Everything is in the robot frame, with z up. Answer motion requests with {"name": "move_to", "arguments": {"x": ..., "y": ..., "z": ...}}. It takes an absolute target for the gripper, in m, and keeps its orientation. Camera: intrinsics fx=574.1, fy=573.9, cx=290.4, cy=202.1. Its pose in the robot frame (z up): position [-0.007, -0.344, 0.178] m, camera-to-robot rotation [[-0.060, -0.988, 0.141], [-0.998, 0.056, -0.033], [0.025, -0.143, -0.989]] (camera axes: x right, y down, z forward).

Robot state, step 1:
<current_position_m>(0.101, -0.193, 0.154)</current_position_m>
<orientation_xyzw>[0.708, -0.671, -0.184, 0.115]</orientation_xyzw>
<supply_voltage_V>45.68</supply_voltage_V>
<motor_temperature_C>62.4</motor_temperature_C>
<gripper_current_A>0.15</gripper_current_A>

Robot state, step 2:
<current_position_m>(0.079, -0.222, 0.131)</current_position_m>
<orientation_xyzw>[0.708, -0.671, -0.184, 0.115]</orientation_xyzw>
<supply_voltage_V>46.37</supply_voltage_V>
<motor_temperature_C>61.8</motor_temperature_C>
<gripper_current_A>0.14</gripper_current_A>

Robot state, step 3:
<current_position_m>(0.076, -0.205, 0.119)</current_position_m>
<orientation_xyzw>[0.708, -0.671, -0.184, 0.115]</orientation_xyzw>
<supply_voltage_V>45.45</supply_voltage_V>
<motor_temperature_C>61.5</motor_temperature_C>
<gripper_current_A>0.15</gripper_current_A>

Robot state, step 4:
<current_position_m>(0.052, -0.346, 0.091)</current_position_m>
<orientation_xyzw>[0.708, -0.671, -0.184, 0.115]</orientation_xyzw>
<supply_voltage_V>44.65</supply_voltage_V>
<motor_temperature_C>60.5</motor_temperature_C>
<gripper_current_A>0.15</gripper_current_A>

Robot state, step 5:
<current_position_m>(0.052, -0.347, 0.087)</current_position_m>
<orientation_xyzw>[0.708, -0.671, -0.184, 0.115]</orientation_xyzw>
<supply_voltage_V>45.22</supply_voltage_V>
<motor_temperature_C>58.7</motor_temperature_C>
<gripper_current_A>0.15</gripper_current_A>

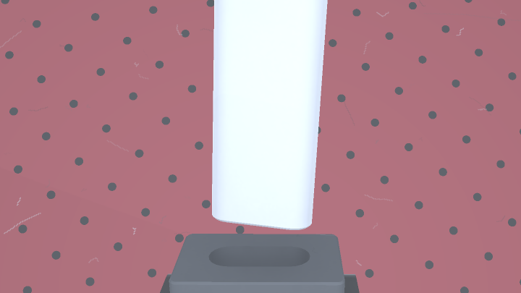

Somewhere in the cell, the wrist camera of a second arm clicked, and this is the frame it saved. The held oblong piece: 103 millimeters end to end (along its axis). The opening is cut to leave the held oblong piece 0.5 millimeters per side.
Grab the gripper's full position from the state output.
(0.052, -0.347, 0.087)
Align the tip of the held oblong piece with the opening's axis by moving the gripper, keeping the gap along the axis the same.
{"name": "move_to", "arguments": {"x": 0.054, "y": -0.346, "z": 0.084}}
